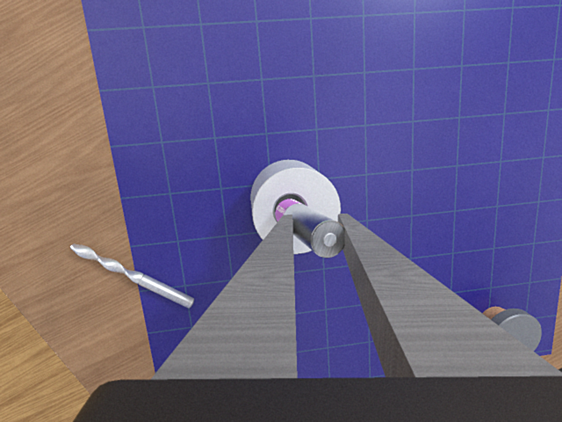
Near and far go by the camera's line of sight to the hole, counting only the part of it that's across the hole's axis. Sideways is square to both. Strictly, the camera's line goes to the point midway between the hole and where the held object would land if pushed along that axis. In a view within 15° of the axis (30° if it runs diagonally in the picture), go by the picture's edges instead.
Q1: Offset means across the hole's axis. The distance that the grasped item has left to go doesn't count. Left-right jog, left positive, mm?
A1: -1.7 mm
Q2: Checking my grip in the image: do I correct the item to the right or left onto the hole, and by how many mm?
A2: Right, 1.7 mm
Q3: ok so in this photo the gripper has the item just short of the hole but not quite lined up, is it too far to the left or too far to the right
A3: too far to the left
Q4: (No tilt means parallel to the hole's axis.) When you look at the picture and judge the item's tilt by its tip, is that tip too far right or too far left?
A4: The tip is too far left.
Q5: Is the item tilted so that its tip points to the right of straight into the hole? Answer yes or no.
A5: no
